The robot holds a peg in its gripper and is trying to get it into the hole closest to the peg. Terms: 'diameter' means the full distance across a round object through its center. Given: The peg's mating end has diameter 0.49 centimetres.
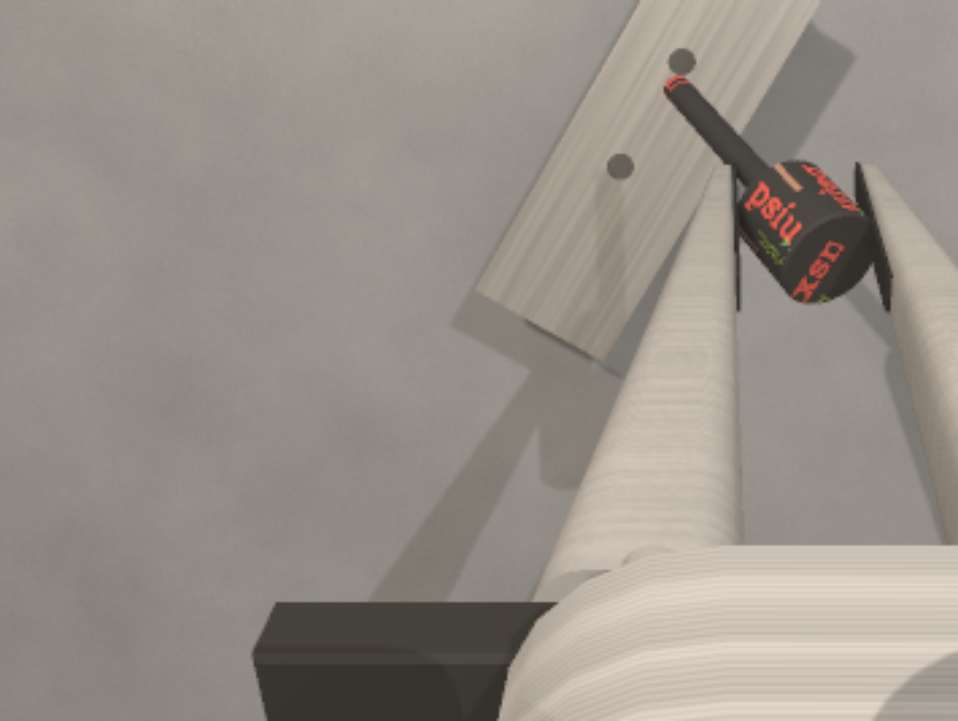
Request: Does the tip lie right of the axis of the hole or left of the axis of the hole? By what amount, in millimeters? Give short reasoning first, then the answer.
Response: Tip at [676, 87], hole at [682, 62]
Gap along the axis ≈ 30.8 mm
Pushed straight in, it lands at [681, 69]
Its miss has a component of 0.3 px left
Scale that way ≈ 4.84 px/mm
Offset = 0.3 / 4.84 = 0.1 mm
Final answer: left, 0.1 mm
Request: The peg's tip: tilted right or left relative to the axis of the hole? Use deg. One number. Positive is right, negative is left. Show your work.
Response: Tip at [676, 87]
50 mm back along its center line: [813, 239]
If it were straight, that would be at [663, 133]
The difference has a component of 151.8 px right
At about 7.1 px/mm, that's 151.8 / 7.1 = 21.4 mm
Its rear end leans asin(21.4 / 50) = 25° that way, so its tip points left
Final answer: -25
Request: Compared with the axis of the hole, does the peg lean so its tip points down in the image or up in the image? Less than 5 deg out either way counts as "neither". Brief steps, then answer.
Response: Tip at [676, 87]
50 mm back along its center line: [813, 239]
If it were straight, that would be at [663, 133]
The difference has a component of 118.5 px down in the image
At about 6.94 px/mm, that's 118.5 / 6.94 = 17.1 mm
Its rear end leans asin(17.1 / 50) = 20° that way, so its tip points up in the image
Final answer: up
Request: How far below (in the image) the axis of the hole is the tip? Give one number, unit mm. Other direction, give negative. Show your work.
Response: Tip at [676, 87], hole at [682, 62]
Gap along the axis ≈ 30.8 mm
Pushed straight in, it lands at [681, 69]
Its miss has a component of 7.1 px down in the image
Scale that way ≈ 4.84 px/mm
Offset = 7.1 / 4.84 = 1.5 mm
Final answer: 1.5
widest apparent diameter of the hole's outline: 28 px
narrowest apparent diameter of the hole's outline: 27 px
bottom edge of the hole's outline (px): [682, 75]
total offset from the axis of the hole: 1.5 mm
